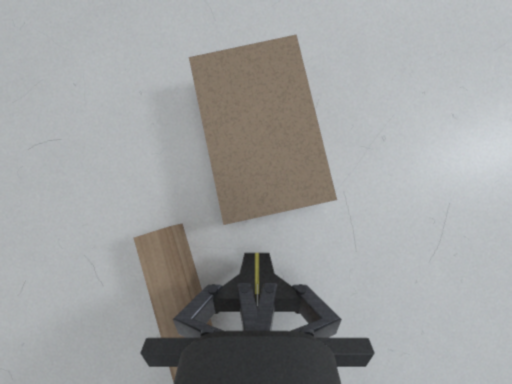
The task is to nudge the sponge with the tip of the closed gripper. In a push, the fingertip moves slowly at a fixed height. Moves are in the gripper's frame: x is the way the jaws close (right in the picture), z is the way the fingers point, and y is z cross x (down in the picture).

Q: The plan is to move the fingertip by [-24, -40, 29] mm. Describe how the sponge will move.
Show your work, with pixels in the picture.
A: The push goes from [257, 258] to [217, 176].
In the picture, it goes mostly up.
The center of mass is at [260, 134].
The push's line passes left of the center of mass.
Pushing up, left of the center of mass, turns it clockwise.
Answer: It slides, and turns clockwise by about 20° (seen from above).

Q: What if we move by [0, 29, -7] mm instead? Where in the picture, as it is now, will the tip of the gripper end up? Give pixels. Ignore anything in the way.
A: [257, 298]

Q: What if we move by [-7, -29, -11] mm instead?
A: [242, 236]

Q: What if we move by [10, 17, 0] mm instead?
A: [272, 277]

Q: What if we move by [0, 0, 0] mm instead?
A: [257, 258]

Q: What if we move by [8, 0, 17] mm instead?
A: [268, 238]

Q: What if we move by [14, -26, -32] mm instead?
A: [291, 278]
